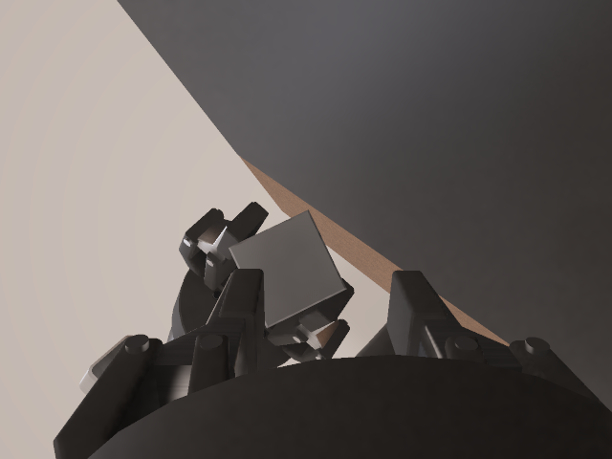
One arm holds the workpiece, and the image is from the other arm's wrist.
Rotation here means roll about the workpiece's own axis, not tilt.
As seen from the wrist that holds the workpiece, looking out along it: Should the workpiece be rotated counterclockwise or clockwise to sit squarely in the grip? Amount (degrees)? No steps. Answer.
23° clockwise
